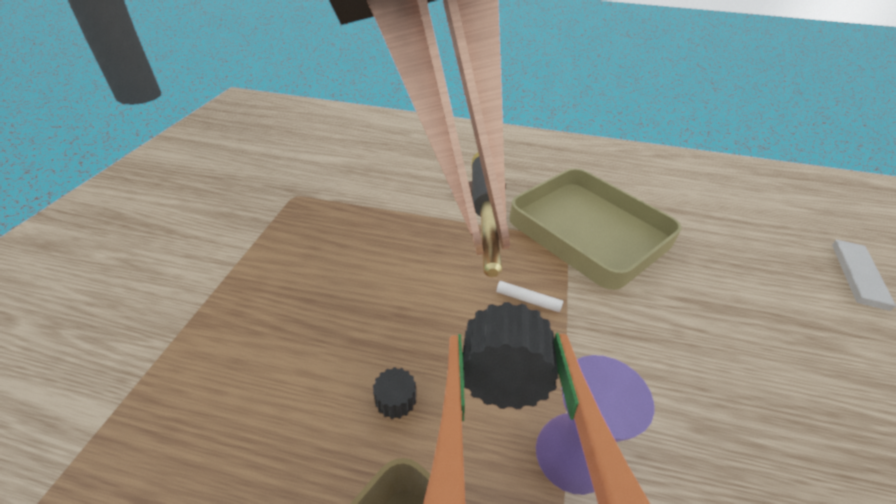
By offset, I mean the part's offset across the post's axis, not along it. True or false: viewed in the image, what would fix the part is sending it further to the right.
False
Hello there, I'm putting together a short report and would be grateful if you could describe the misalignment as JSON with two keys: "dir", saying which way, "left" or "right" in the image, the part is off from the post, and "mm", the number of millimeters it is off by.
{"dir": "right", "mm": 3.4}
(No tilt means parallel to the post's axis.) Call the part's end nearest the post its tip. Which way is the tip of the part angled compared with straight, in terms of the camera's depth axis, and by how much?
Away from the camera, 3°
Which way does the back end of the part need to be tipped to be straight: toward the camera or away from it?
The back end needs to be tipped away from the camera.
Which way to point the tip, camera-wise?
Toward the camera.
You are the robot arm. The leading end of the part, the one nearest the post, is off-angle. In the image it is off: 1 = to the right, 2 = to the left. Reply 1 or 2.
1
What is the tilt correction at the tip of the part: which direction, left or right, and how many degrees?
Left, 5°
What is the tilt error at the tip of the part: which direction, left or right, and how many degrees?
Right, 5°
